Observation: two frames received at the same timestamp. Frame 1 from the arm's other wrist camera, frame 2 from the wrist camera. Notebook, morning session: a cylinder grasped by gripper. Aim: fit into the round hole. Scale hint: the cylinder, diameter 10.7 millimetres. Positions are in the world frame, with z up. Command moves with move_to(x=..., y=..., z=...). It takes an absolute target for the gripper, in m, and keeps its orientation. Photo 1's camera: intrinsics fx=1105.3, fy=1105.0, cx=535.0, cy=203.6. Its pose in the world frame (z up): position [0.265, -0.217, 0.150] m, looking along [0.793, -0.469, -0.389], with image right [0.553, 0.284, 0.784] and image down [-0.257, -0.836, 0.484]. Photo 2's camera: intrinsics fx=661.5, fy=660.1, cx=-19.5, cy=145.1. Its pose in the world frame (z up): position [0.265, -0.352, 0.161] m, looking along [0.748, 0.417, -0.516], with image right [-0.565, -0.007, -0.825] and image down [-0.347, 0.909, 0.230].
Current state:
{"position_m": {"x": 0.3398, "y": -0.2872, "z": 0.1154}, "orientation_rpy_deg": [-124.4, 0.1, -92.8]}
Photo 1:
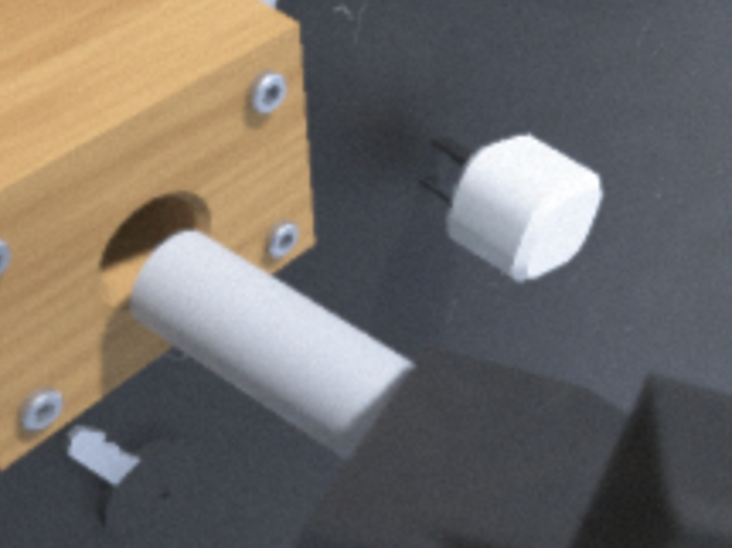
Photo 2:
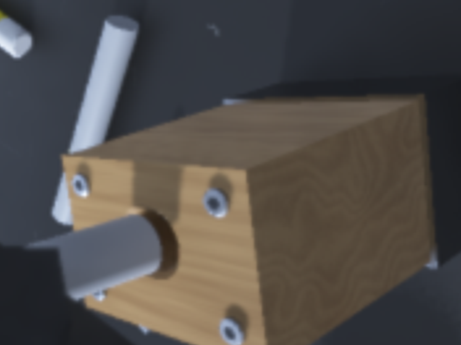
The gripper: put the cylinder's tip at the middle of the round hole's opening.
move_to(x=0.3403, y=-0.2860, z=0.1123)
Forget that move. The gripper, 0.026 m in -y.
move_to(x=0.3398, y=-0.3132, z=0.1154)
